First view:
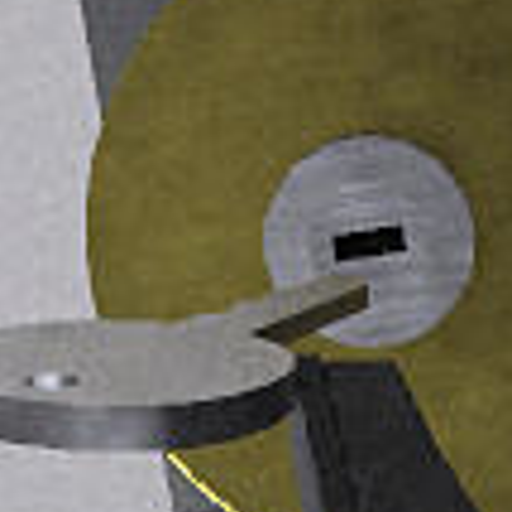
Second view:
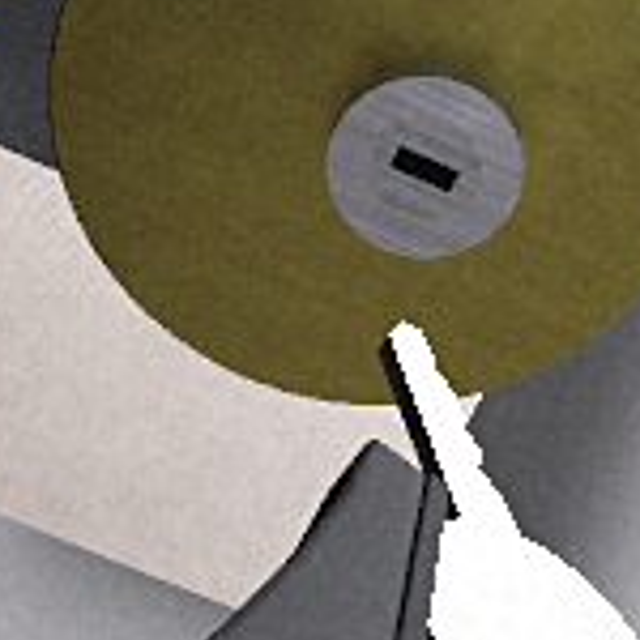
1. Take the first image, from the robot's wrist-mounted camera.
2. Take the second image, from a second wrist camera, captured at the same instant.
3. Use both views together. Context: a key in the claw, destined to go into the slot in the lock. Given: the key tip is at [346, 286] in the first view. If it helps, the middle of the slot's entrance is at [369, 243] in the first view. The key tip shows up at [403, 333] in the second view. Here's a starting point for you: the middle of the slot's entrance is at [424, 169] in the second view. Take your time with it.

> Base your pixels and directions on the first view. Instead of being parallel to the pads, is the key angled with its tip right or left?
Right
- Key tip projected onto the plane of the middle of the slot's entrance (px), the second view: [414, 189]
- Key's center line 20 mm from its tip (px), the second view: [459, 474]
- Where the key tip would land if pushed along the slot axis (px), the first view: [364, 217]
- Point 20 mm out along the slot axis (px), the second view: [419, 243]
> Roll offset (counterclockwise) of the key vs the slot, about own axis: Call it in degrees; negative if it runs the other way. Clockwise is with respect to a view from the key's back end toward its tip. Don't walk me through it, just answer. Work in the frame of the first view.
-10.6
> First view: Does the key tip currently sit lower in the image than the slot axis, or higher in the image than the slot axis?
Higher
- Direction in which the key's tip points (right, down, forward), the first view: [0.51, -0.11, 0.85]
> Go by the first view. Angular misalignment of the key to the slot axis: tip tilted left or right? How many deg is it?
21.6° right
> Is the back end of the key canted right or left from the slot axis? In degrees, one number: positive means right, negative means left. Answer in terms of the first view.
-21.6
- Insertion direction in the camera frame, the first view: [0.16, -0.14, 0.98]
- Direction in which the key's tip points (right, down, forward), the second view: [-0.31, -0.66, 0.68]
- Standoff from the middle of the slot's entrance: 35.4 mm
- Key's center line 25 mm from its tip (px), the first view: [217, 338]
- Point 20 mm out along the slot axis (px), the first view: [360, 281]
